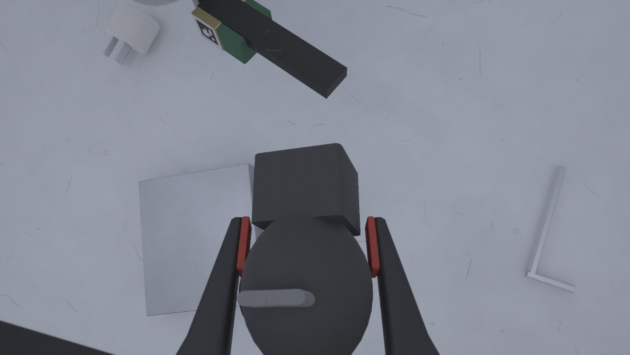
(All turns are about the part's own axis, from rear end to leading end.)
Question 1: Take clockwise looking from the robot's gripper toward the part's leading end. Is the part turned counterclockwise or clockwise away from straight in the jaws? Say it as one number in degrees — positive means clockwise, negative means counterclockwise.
-18
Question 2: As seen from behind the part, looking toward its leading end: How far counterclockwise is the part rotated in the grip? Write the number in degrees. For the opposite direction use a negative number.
18
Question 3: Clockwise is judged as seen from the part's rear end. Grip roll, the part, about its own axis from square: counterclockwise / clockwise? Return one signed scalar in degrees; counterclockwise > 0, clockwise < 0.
18
